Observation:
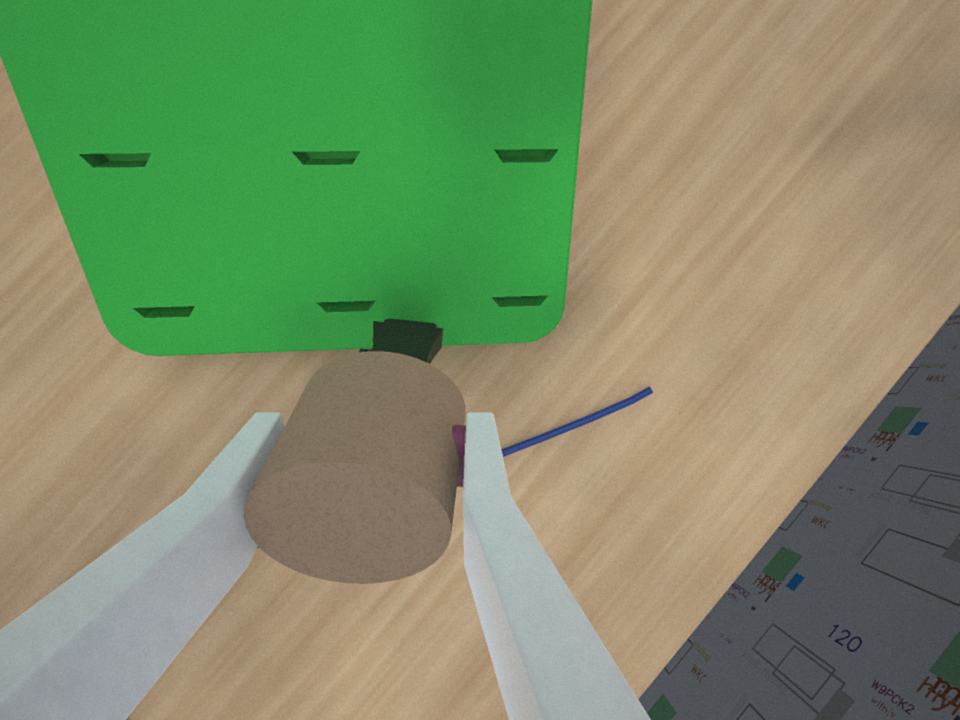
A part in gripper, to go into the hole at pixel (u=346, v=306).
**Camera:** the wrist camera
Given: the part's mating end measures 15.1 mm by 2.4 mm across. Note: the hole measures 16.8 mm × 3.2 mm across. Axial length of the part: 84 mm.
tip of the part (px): [411, 323]
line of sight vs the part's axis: 23°
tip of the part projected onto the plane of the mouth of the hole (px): [411, 321]
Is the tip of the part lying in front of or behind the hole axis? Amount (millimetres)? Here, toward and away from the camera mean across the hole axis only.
1.0 mm behind
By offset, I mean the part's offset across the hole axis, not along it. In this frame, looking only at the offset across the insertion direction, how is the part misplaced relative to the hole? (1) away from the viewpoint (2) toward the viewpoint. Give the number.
1
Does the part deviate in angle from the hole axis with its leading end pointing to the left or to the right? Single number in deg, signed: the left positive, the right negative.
-6
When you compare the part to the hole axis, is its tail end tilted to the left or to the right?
left
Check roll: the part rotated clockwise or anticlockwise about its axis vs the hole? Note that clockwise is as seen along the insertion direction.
clockwise
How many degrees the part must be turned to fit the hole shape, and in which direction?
6° counterclockwise
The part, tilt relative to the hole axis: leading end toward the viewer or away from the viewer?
away
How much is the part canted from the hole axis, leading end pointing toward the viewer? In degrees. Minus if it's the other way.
-4
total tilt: 7°
